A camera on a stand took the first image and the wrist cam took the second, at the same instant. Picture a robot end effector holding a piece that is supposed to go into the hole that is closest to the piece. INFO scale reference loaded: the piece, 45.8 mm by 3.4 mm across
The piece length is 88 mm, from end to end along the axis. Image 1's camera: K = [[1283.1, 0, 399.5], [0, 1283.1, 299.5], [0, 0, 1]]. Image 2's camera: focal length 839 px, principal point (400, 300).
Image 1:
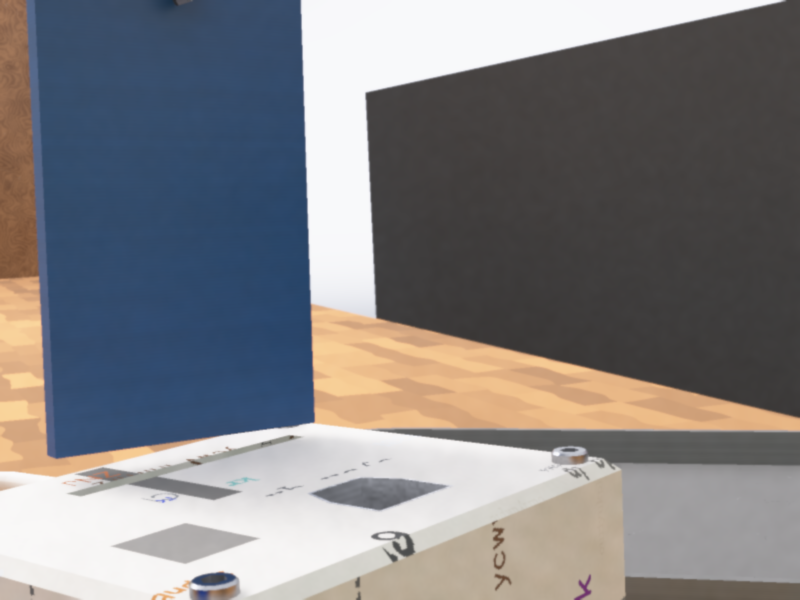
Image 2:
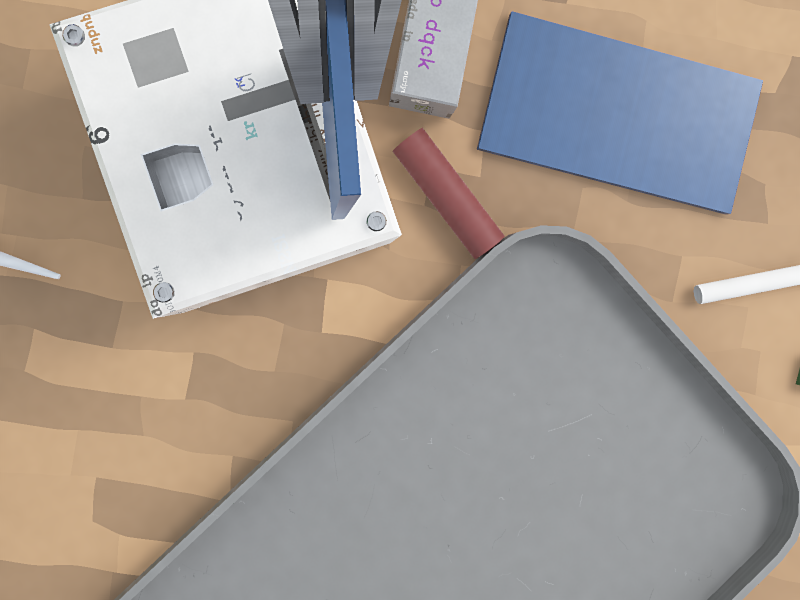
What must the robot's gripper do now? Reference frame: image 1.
Turn the piece 14° counterclockwise, as seen from its top. Move the piece 0.6 mm right and 4.9 mm towards the camera. Then guide it straight in.
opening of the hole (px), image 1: (194, 462)
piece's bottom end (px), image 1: (189, 438)
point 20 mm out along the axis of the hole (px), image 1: (186, 336)
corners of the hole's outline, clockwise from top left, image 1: (65, 493), (289, 434), (304, 436), (80, 496)
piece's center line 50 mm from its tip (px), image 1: (176, 125)
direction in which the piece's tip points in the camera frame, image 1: [0.03, 1.00, 0.06]
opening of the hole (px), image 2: (313, 130)
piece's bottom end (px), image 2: (330, 133)
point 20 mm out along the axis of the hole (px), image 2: (311, 115)
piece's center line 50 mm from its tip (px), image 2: (334, 97)
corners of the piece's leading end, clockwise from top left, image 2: (317, 45), (330, 45), (344, 219), (331, 220)
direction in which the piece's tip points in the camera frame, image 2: [-0.10, -0.05, 0.99]
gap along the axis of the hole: 2.9 mm
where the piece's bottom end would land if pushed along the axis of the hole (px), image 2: (330, 135)
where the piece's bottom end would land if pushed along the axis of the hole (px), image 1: (190, 456)
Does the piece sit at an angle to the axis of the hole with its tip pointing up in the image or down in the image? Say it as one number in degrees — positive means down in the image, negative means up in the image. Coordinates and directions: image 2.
-2
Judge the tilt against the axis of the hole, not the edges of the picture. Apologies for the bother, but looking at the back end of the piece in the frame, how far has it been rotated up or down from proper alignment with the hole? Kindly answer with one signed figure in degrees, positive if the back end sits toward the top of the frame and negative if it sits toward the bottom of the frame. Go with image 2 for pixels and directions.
-2°
